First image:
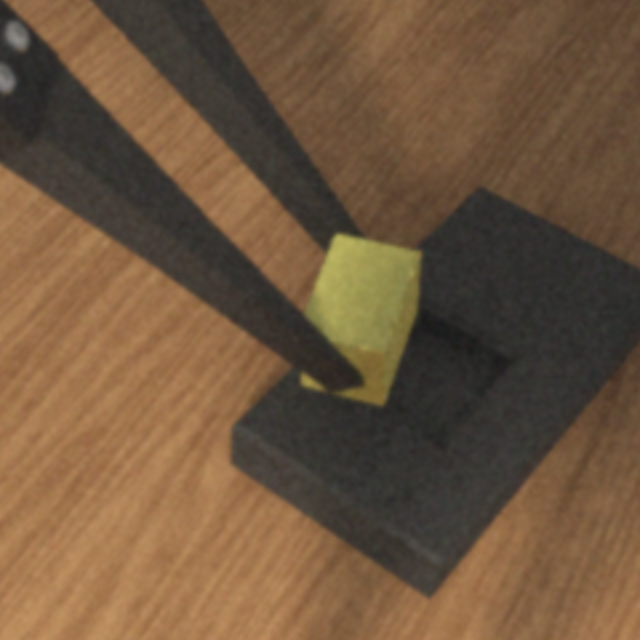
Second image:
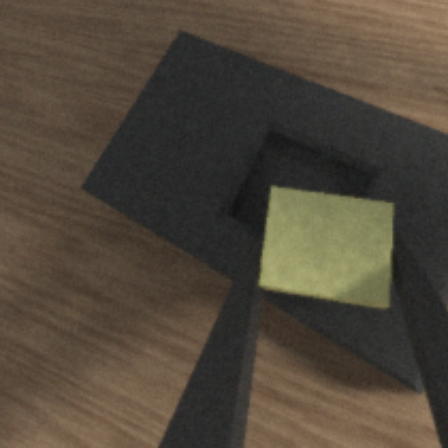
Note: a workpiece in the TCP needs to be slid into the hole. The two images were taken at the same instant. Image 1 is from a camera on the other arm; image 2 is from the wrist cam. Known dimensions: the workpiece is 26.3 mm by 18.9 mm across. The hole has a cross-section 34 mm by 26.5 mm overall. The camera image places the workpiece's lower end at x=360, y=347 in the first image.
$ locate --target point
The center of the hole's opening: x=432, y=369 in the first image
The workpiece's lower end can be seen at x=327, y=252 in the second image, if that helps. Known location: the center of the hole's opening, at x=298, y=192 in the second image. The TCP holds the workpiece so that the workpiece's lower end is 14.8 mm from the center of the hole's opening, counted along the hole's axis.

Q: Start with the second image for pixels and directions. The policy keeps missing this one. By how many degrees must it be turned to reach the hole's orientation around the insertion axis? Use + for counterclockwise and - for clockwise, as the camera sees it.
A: -19°
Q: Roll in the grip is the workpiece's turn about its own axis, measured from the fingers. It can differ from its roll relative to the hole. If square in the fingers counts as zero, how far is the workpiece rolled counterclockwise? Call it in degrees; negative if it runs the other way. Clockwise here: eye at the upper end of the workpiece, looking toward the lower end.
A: -11
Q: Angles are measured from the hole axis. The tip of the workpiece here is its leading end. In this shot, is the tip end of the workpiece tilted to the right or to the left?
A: It's tilted to the left.
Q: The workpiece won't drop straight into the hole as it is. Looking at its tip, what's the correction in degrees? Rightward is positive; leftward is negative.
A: +10°
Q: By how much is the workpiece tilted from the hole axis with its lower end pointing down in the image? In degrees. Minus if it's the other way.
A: -6
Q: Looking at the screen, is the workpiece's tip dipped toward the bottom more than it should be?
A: No
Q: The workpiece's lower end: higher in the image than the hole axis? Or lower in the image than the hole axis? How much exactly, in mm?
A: 18 mm lower
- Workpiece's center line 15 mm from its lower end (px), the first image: x=359, y=309
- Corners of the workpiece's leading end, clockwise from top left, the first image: x=338, y=292, x=417, y=310, x=383, y=406, x=302, y=385
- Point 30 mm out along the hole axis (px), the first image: x=455, y=280
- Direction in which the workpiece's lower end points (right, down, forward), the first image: [0.12, 0.41, 0.90]
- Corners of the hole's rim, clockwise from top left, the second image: x=268, y=126, x=372, y=173, x=333, y=271, x=225, y=212
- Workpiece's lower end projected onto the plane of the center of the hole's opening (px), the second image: x=338, y=263
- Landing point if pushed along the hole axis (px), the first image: x=353, y=388
